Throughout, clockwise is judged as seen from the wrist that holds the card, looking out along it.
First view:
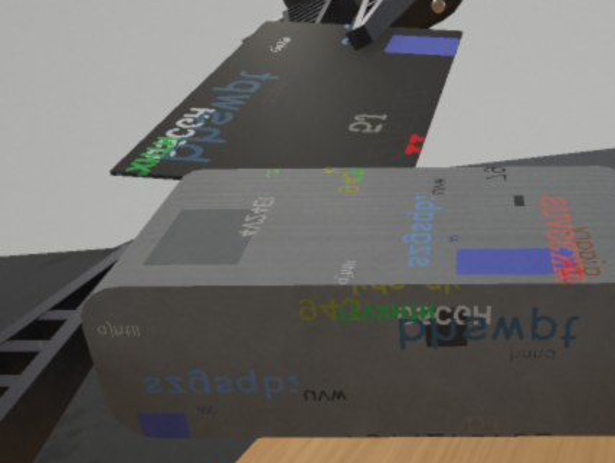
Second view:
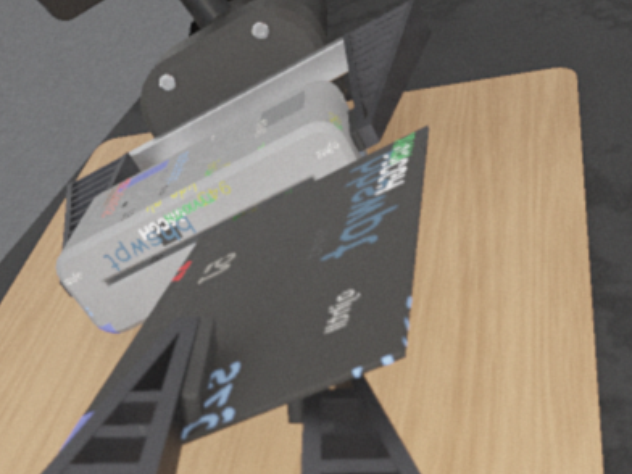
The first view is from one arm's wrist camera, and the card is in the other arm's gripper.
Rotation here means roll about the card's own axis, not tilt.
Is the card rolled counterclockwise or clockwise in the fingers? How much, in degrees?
Counterclockwise, 28 degrees
